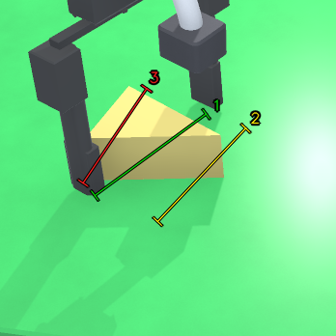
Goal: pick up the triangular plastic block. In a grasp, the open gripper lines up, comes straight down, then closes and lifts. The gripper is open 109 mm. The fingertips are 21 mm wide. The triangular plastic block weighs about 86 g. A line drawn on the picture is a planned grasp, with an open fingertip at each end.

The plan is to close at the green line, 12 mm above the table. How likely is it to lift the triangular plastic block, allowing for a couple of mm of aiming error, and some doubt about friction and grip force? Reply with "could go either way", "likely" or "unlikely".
likely
